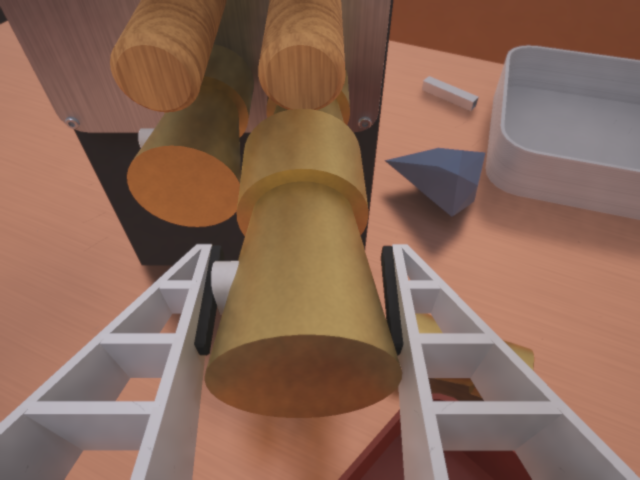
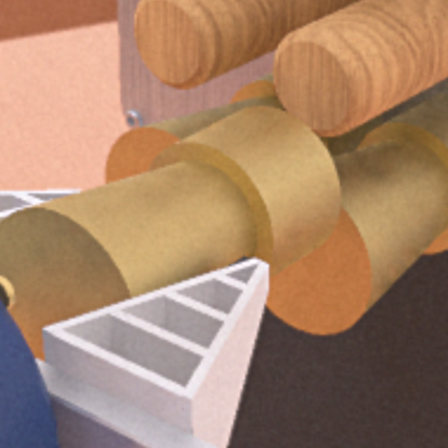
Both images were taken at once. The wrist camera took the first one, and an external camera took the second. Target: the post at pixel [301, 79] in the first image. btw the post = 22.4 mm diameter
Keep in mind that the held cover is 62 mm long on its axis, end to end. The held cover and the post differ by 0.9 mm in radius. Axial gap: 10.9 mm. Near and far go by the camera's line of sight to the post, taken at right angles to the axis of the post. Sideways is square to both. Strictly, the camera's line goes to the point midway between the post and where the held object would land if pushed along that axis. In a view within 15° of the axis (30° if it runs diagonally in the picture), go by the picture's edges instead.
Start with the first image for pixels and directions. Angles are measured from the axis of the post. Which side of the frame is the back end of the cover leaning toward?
Right

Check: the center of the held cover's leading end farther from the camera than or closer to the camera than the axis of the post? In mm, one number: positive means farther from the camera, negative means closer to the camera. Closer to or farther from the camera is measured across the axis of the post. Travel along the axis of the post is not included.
16.4

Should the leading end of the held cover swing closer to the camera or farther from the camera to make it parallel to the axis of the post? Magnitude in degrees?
1° closer
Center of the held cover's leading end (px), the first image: (302, 157)
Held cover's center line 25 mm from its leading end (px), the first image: (303, 227)
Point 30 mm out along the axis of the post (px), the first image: (297, 157)
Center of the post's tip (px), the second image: (311, 85)
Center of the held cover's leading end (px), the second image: (275, 180)
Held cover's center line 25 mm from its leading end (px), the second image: (196, 225)
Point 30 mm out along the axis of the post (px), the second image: (213, 135)
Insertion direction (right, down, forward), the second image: [0.66, -0.33, 0.67]
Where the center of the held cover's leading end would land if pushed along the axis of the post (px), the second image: (309, 162)
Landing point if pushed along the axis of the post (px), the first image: (303, 132)

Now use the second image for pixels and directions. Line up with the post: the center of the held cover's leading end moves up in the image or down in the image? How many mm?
13.1 mm up

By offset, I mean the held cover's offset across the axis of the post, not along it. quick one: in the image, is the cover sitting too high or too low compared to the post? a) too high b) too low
b
